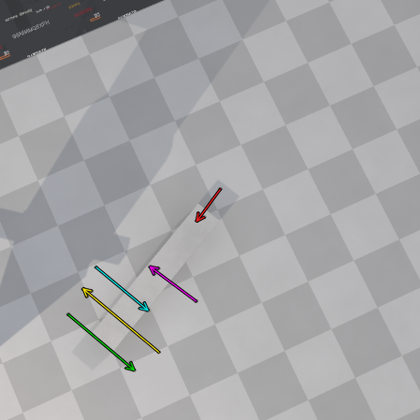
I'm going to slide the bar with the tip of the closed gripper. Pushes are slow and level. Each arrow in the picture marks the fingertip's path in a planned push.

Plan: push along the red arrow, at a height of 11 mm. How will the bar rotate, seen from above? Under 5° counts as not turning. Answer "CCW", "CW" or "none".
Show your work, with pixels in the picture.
The push goes from (220, 189) to (196, 221).
In the picture, it goes mostly down.
The center of mass is at (155, 277).
The push's line passes through the center of mass.
Pushing down, through the center of mass, slides it with almost no turn.
Answer: none
